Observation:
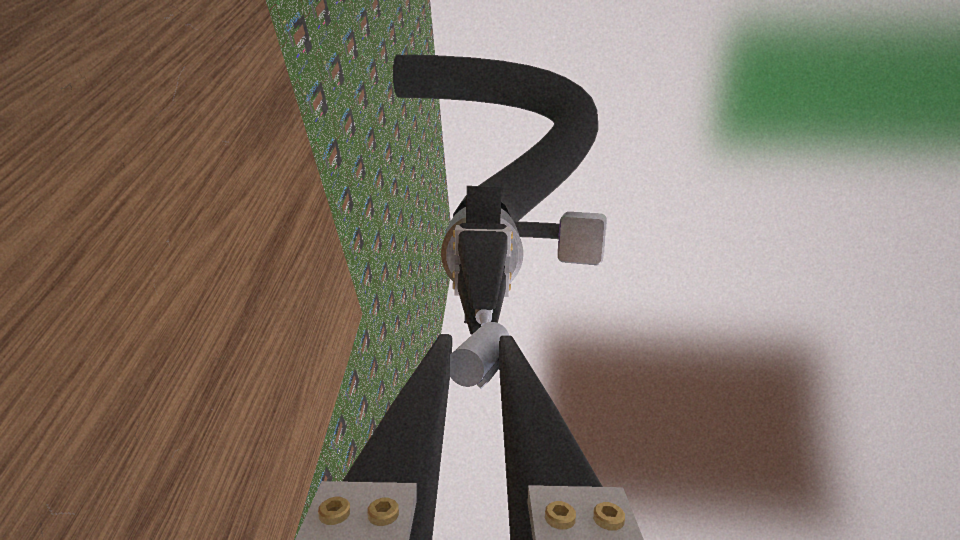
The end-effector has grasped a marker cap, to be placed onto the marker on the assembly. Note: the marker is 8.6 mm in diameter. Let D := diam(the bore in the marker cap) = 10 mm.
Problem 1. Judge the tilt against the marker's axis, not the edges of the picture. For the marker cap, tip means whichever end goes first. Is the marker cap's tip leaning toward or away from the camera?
It's leaning away from the camera.
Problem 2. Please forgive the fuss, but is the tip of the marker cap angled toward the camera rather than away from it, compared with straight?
No
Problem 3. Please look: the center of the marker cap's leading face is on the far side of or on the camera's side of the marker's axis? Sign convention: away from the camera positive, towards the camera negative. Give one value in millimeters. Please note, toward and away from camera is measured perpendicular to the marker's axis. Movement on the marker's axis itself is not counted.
-2.6
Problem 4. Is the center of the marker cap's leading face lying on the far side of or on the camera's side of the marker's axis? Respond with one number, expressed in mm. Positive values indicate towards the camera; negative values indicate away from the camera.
2.6
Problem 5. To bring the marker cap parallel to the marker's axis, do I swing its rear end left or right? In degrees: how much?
Right, 18°
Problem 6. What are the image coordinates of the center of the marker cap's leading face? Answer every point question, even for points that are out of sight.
(493, 338)
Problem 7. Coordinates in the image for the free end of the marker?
(484, 325)
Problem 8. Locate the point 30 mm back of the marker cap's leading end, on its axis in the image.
(469, 363)
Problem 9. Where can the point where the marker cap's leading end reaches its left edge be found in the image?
(477, 337)
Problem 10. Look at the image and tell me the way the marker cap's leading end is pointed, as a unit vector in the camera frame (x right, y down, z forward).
[0.32, -0.18, 0.93]
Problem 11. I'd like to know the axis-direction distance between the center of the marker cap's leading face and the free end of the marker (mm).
21.2 mm
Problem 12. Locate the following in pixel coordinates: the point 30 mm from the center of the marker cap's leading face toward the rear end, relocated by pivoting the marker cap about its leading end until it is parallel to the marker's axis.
(495, 371)
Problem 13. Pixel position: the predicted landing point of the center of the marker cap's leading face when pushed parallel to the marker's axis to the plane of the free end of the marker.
(492, 319)
